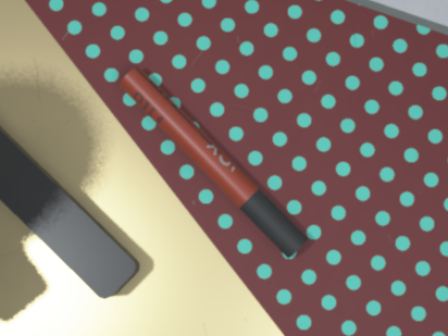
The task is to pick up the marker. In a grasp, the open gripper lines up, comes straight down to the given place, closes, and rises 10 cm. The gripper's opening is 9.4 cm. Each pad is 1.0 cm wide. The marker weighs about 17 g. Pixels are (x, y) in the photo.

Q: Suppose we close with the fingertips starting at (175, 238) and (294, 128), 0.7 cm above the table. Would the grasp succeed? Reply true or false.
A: true
